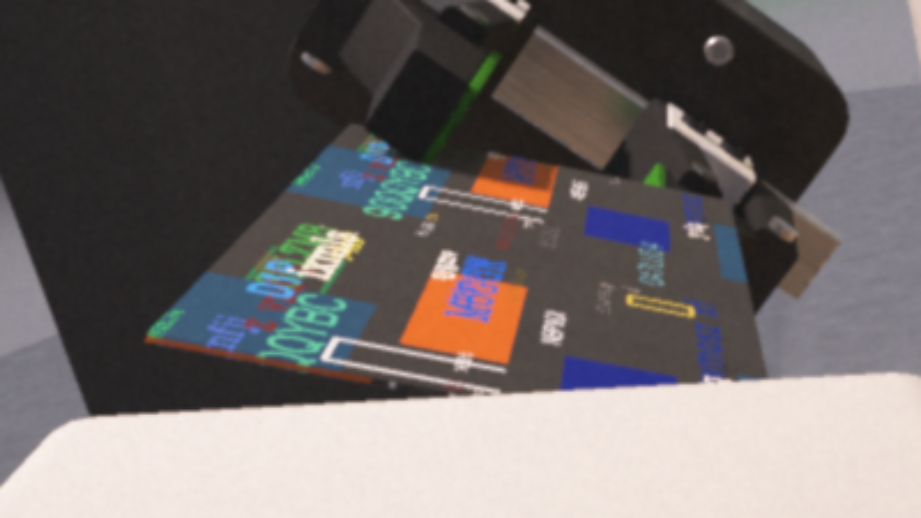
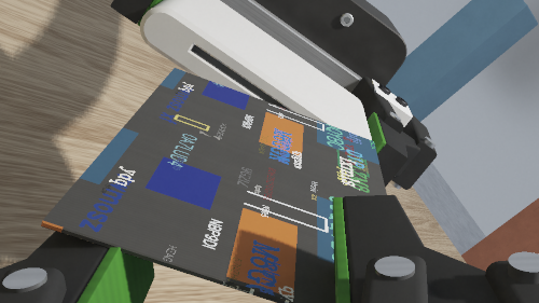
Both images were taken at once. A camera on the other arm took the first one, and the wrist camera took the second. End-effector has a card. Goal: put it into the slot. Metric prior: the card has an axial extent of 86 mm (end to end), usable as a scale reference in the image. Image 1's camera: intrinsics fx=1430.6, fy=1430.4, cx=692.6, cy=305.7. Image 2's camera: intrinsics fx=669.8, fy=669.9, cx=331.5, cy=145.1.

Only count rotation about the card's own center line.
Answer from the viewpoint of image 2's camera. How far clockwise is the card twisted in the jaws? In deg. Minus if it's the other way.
23

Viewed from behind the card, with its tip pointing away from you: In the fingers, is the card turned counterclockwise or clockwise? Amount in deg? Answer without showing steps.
23° clockwise

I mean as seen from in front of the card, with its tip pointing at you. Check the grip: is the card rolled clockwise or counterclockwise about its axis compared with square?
counterclockwise

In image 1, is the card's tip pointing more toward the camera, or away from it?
toward
